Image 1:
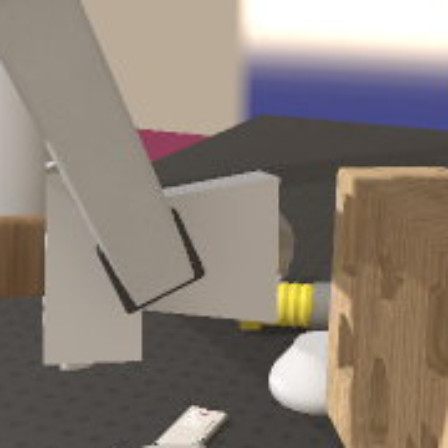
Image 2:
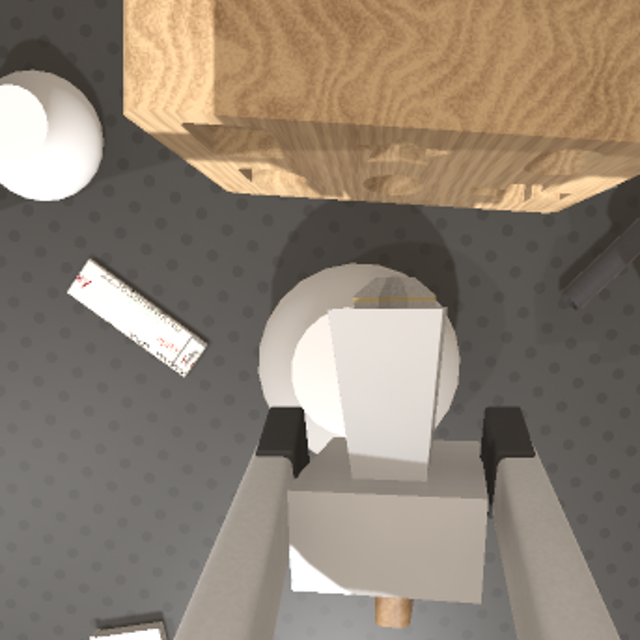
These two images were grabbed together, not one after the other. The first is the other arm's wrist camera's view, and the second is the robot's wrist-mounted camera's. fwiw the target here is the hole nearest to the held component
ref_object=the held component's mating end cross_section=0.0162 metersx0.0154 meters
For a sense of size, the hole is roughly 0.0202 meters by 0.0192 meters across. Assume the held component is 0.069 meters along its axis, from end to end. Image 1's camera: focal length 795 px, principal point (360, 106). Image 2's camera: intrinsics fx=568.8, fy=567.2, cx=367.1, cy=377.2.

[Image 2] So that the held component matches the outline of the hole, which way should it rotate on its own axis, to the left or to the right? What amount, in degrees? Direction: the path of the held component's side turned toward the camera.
Right, 9 degrees
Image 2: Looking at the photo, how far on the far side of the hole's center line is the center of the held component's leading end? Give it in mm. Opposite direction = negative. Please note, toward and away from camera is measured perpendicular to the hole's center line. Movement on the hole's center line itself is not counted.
-11.0
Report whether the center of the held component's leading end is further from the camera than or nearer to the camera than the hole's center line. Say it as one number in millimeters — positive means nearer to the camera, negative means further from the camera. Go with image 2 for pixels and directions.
11.0
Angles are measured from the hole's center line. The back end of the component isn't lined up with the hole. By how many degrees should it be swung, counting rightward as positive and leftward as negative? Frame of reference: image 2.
-4°
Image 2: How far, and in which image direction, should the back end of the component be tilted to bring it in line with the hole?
4° to the left
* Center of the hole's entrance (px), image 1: (387, 278)
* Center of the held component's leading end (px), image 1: (290, 242)
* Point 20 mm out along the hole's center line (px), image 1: (313, 282)
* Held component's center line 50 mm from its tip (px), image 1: (79, 252)
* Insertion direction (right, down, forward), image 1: [0.95, 0.01, 0.30]
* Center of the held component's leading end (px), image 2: (395, 277)
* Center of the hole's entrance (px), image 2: (400, 153)
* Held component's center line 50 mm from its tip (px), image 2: (396, 517)
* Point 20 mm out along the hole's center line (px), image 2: (393, 249)
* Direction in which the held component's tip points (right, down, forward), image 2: [-0.01, -0.99, -0.13]
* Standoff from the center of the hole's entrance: 26.3 mm
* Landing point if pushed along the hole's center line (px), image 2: (404, 139)
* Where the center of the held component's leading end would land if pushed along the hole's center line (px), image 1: (390, 238)
